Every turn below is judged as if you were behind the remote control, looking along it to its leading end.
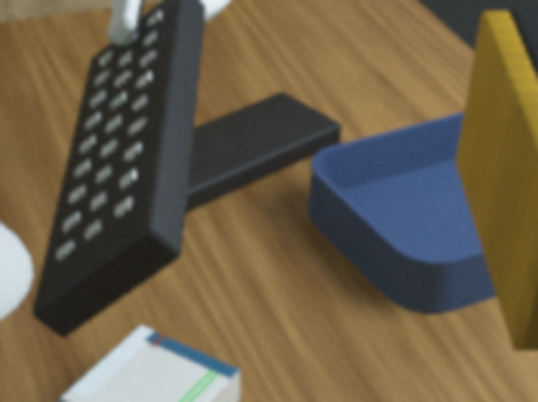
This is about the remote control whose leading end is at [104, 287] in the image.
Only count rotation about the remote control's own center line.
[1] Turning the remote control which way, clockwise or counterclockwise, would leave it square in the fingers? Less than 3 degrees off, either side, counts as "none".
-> clockwise
